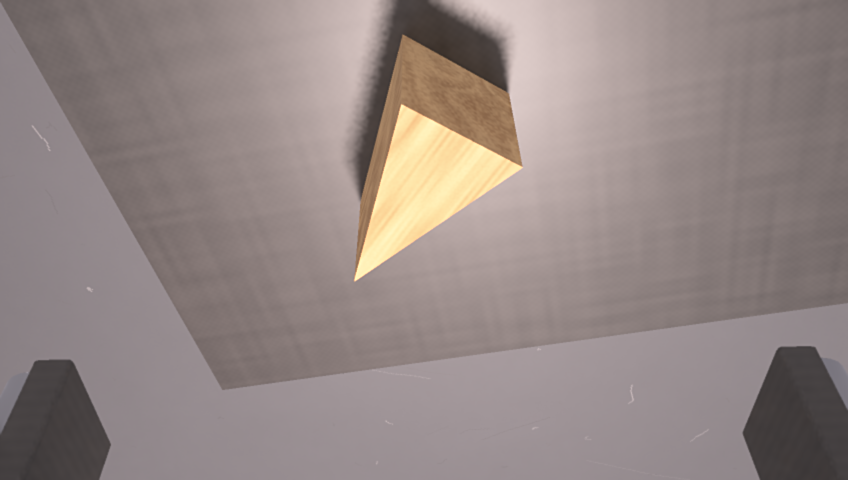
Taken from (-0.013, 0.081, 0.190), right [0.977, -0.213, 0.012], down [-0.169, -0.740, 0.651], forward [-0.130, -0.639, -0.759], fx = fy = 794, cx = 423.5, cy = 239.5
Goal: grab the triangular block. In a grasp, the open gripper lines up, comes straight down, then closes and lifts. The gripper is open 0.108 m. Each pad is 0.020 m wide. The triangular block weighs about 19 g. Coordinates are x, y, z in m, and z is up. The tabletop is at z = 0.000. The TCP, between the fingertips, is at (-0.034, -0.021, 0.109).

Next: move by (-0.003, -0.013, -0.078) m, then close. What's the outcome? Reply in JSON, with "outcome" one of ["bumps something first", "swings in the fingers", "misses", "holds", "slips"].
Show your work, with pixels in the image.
Open fingertips: (202, 183) and (638, 175)
Their height above the table: 0.031 m
Way in: clear.
The fingers overlap it by 0.003 m from their tips.
Width at the pads: 0.036 m
Once gripped, the pads press on it head-on.
Weight: about 19 g
Center of mass: (422, 150), 0.004 m horizontally from the middle of where it's gripped
The pads can hold that.
Answer: {"outcome": "holds"}
